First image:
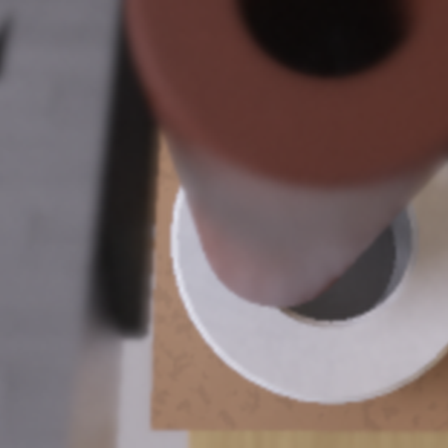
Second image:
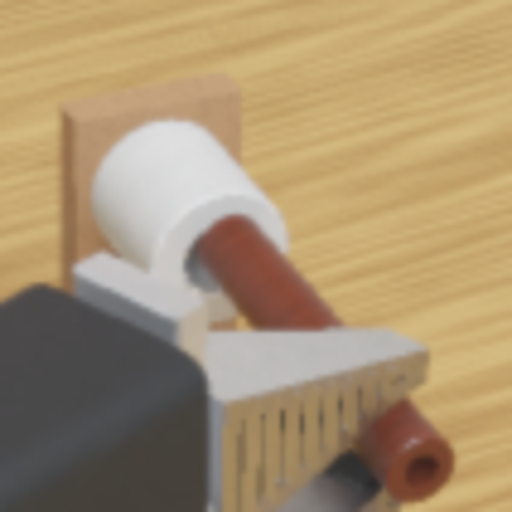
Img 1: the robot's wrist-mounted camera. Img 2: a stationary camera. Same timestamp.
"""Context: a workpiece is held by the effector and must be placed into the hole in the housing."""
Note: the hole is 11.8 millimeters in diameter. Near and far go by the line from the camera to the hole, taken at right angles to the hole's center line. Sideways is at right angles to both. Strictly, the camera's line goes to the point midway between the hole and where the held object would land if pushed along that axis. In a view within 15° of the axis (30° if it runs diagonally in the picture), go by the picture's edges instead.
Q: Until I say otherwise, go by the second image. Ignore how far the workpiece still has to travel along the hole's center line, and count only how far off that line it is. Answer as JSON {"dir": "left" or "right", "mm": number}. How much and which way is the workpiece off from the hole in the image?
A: {"dir": "right", "mm": 2}

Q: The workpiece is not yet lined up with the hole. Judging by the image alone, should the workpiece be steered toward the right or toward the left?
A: Toward the left

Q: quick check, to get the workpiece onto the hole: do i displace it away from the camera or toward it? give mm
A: away from the camera, 3 mm

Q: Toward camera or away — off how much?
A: 3 mm toward the camera.

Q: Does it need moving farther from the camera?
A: Yes.
